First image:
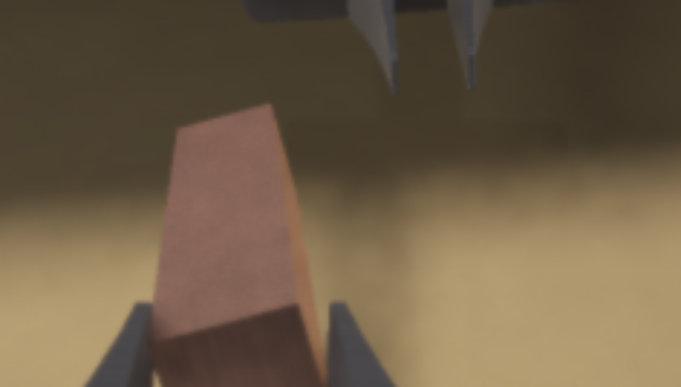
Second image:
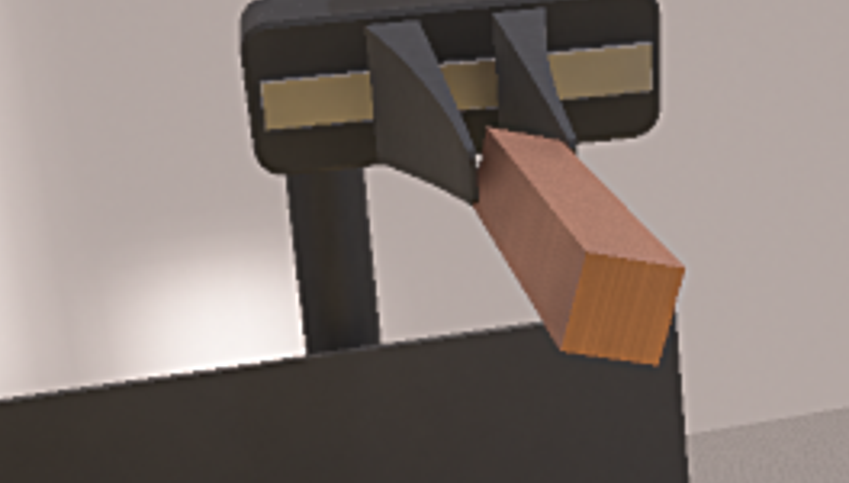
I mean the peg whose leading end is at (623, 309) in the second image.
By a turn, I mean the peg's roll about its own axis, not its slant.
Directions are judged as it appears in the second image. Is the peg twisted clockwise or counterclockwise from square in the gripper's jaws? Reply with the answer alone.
Clockwise
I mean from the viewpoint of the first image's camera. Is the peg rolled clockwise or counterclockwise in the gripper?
Counterclockwise
